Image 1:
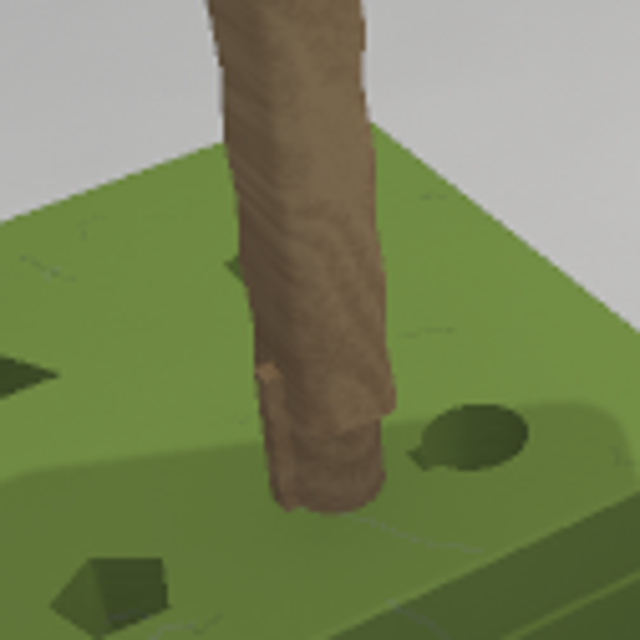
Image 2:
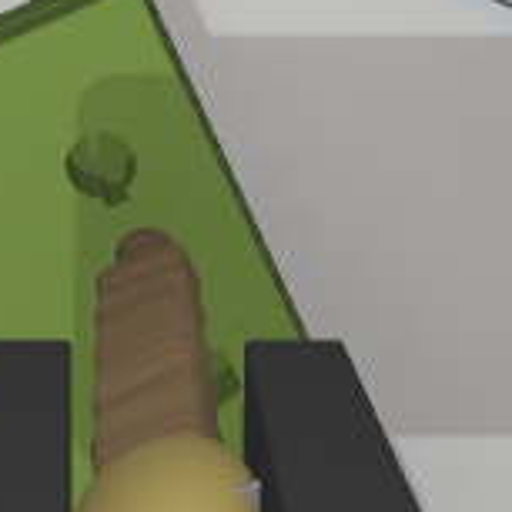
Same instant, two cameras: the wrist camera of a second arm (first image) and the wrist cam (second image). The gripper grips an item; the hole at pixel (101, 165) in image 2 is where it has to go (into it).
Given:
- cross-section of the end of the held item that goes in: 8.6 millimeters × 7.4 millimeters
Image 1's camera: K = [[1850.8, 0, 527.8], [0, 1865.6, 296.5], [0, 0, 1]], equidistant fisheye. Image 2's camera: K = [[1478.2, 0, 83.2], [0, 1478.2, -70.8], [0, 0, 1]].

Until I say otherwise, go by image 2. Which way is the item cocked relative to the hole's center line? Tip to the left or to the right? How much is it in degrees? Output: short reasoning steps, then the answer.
Tip at (146, 255)
50 mm back along its center line: (158, 468)
If it were straight, that would be at (166, 492)
The difference has a component of 6.6 px to the left
At about 11.63 px/mm, that's 6.6 / 11.63 = 0.6 mm
Its tail end leans asin(0.6 / 50) = 1° that way, so its tip points to the right
Answer: Right, 1°
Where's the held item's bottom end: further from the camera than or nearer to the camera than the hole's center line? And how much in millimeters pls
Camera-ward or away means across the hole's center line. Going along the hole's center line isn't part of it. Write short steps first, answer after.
Image 2: tip at (146, 255), hole at (101, 165)
Image 1: tip at (336, 484), hole at (474, 436)
Let g be the gap along the axis, d the offset away from image 2's camera, and s the offset to the right in image 2
s ≈ 4.9 mm
In image 2 it looks 10.8 mm out along the axis: 0.34 g + 0.94 d - 0.04 s = 10.8
In image 1 it looks -2.3 mm out along the axis: 0.8 g - 0.05 d - 0.6 s = -2.3
Solving: g = 1.5 mm, d = 11.2 mm
Answer: Further, 11.2 mm
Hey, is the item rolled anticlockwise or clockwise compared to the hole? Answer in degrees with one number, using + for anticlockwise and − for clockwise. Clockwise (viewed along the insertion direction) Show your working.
Across its tip, its midline runs from (118, 268) to (174, 243)
Matched to the hole, that would run from (118, 267) to (174, 243)
So it's rolled about 1° anticlockwise
Answer: 1
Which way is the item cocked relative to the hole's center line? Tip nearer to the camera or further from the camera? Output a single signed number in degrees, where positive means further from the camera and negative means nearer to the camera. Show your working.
If it were straight, the item would be seen about 24° from end-on
It's seen about 21° from end-on
Its tail end leans 24 - 21 = 3° nearer to the camera, so its tip points further from the camera
Answer: 3
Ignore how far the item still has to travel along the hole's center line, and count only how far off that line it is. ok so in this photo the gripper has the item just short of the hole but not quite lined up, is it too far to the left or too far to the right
too far to the right
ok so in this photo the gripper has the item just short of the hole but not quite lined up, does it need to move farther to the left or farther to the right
farther to the left
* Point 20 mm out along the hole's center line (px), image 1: (448, 212)
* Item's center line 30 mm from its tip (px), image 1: (295, 119)
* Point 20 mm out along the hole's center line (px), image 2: (101, 231)
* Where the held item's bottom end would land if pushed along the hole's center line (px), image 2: (146, 250)
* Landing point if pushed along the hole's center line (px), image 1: (339, 499)
